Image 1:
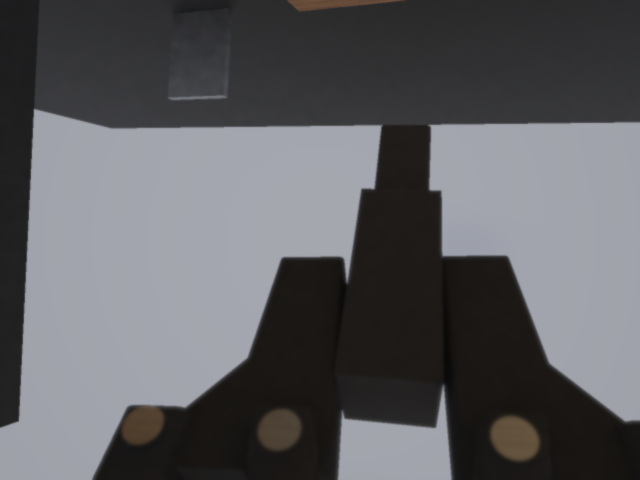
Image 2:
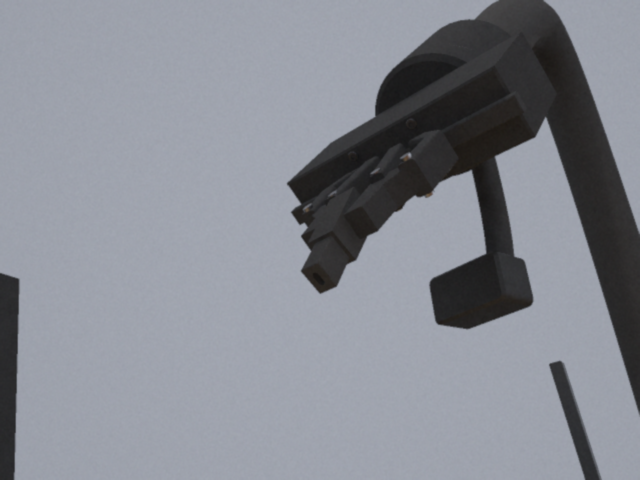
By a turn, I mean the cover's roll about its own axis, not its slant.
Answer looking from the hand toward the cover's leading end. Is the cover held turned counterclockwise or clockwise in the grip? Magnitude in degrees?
0°
